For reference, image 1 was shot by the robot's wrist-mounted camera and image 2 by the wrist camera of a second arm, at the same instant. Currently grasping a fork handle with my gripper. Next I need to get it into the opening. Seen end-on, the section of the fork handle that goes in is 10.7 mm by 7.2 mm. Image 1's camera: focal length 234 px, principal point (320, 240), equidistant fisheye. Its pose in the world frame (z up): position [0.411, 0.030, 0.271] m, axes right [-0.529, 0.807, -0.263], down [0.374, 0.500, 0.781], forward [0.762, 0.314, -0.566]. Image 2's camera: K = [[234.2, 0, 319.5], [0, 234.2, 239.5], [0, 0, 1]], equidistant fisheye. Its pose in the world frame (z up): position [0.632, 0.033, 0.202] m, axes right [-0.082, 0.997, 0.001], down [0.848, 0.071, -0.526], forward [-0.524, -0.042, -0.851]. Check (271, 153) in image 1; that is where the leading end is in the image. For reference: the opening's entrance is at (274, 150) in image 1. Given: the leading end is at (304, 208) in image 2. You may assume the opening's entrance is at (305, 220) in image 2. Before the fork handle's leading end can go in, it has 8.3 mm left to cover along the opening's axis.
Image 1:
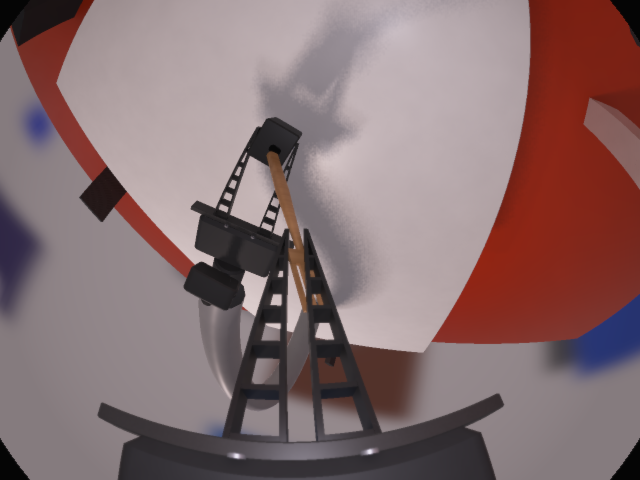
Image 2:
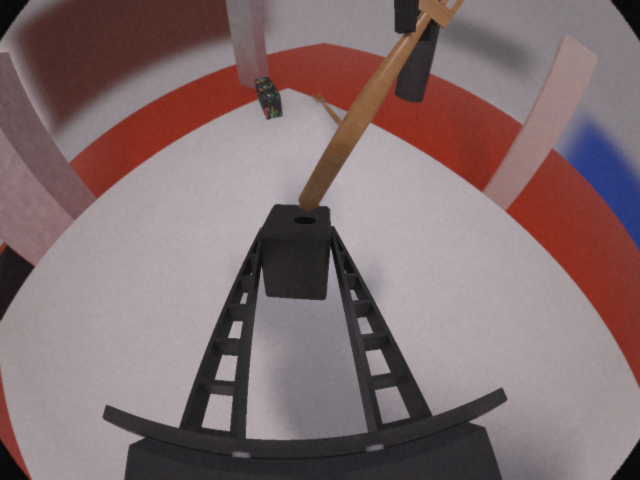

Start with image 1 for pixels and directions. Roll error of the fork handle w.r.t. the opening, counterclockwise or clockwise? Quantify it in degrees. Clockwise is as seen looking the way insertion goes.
2° counterclockwise

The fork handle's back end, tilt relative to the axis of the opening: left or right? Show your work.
Leading end at (271, 153)
50 mm back along its center line: (281, 186)
If it were straight, that would be at (259, 166)
The difference has a component of 19.1 px right
At about 1.35 px/mm, that's 19.1 / 1.35 = 14.1 mm
Its back end leans asin(14.1 / 50) = 16° that way, so its leading end points left
Answer: right

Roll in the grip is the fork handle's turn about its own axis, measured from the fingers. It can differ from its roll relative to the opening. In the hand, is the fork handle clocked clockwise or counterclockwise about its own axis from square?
clockwise

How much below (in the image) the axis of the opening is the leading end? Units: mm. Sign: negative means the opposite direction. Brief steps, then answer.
Leading end at (271, 153), opening at (274, 150)
Gap along the axis ≈ 8.3 mm
Pushed straight in, it lands at (273, 152)
Its miss has a component of 2.1 px toward the bottom of the picture
Scale that way ≈ 1.04 px/mm
Offset = 2.1 / 1.04 = 2.0 mm
Answer: +2.0

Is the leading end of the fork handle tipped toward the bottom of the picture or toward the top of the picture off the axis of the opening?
up

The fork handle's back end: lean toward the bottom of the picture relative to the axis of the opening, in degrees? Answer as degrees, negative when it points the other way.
+21
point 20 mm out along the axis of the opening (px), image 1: (270, 153)
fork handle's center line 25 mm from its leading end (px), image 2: (327, 168)
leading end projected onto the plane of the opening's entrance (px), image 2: (304, 222)
